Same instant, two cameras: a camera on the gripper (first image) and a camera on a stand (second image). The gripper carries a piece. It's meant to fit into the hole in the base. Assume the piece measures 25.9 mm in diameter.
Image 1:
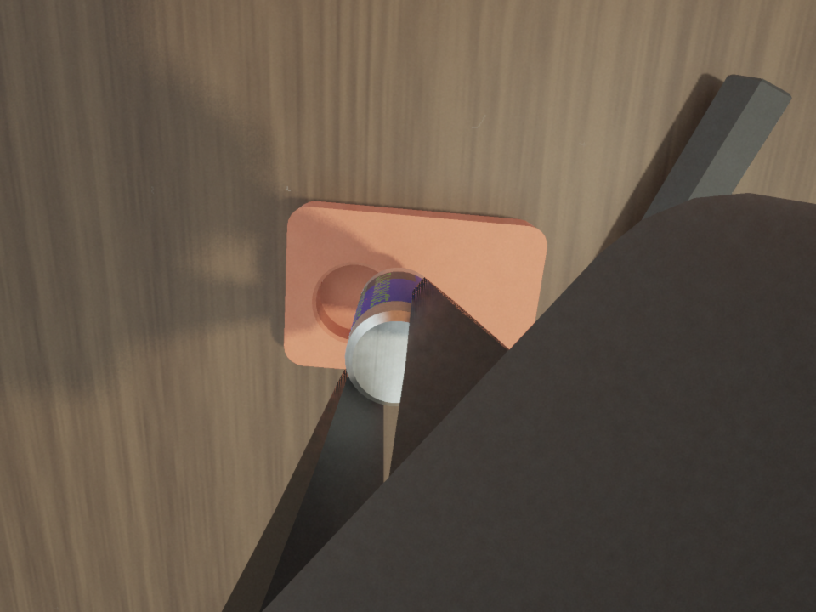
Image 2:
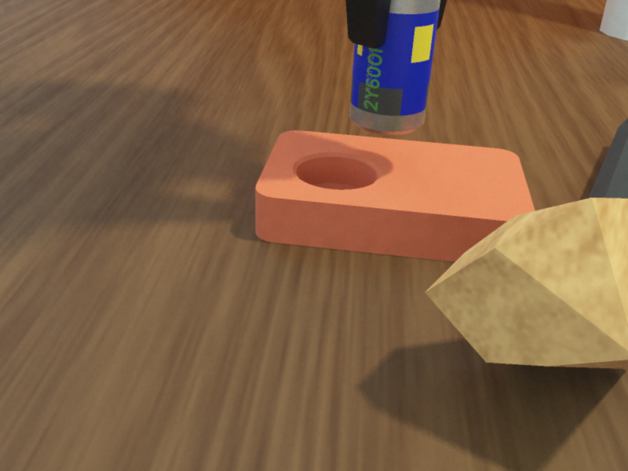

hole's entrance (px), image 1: (355, 304)
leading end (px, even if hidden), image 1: (398, 304)
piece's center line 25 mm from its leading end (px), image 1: (397, 329)
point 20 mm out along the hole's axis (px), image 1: (349, 321)
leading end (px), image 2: (386, 123)
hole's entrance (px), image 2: (336, 170)
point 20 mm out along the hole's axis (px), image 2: (340, 116)
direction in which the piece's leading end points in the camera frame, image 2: [-0.04, 0.87, 0.50]
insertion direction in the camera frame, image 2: [-0.04, 0.87, 0.50]
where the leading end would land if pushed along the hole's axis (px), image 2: (381, 166)
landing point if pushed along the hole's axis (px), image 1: (399, 290)
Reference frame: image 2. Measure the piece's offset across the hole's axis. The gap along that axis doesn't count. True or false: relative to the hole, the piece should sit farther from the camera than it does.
False
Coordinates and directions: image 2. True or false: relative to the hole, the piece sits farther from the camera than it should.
True
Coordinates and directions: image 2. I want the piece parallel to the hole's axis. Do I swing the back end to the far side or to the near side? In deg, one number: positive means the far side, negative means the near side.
0
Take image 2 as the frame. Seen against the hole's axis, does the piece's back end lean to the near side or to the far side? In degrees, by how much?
0°
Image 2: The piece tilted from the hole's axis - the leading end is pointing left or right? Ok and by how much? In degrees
0°
